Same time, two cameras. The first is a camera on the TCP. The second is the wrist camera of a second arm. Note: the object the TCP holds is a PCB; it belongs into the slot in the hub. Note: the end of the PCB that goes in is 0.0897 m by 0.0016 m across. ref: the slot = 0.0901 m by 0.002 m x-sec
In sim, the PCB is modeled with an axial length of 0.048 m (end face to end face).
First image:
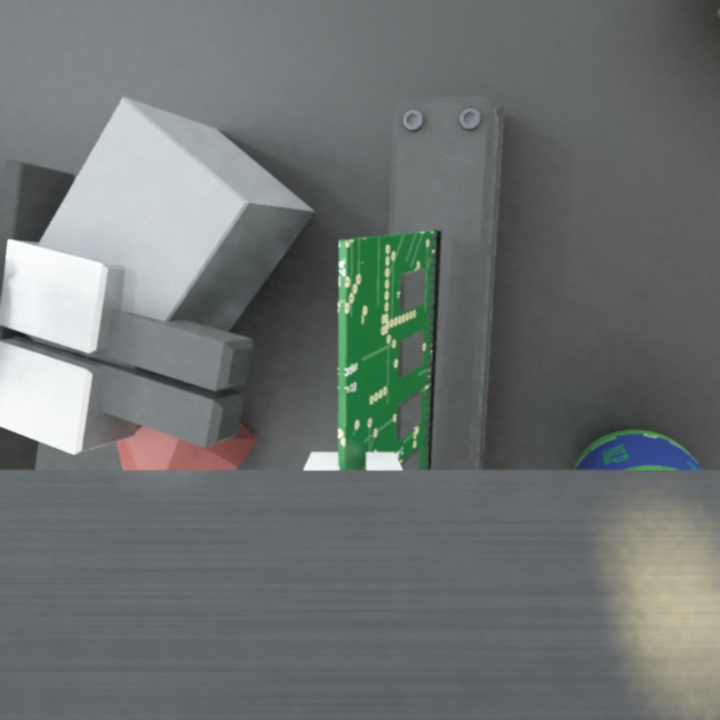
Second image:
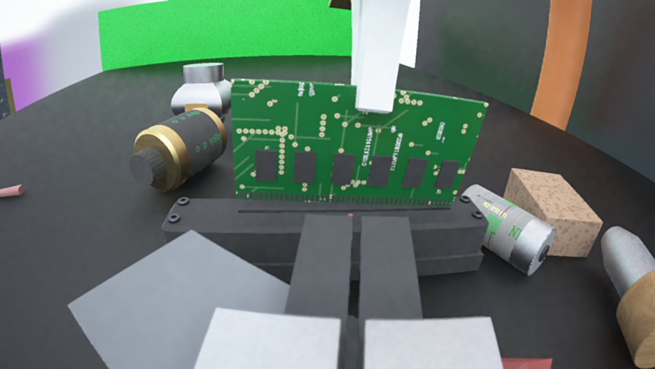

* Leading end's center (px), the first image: [426, 415]
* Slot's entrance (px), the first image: [429, 411]
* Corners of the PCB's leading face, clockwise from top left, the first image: [429, 240], [436, 240], [424, 571], [418, 570]
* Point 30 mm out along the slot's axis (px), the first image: [407, 446]
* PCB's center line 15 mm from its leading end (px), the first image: [405, 433]
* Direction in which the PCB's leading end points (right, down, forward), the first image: [0.42, -0.20, 0.89]
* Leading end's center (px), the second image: [349, 202]
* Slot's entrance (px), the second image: [349, 210]
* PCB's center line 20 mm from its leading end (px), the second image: [357, 160]
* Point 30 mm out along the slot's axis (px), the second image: [354, 141]
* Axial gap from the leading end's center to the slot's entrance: 4.0 mm
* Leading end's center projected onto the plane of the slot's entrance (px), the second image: [349, 211]
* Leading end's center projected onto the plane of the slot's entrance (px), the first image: [429, 411]
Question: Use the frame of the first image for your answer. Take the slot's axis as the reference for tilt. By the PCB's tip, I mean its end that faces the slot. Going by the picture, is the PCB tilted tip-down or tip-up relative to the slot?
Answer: tip-up
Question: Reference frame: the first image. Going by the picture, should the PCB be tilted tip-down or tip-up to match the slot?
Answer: tip-down
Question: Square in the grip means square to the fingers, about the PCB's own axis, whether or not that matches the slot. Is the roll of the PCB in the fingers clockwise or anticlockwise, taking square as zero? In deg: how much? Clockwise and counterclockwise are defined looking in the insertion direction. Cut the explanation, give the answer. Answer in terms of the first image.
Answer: Clockwise, 1°
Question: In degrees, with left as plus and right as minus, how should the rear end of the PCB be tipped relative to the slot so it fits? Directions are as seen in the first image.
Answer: -9°
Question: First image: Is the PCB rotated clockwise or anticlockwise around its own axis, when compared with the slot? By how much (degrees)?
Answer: 0°
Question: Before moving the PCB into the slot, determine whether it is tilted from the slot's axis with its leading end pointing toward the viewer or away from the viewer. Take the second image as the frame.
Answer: Away
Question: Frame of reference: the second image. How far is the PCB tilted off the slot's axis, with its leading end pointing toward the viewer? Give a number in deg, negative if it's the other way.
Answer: -9
